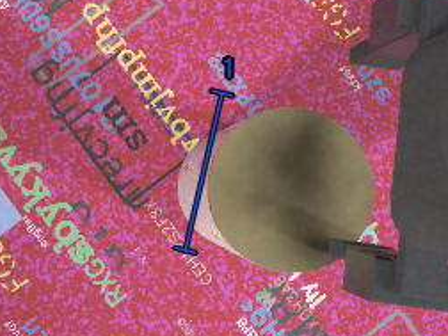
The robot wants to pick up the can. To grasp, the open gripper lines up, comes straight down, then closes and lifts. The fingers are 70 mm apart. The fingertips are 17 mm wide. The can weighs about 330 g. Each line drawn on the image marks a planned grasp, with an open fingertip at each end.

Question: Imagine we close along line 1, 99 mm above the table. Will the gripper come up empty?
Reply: Yes
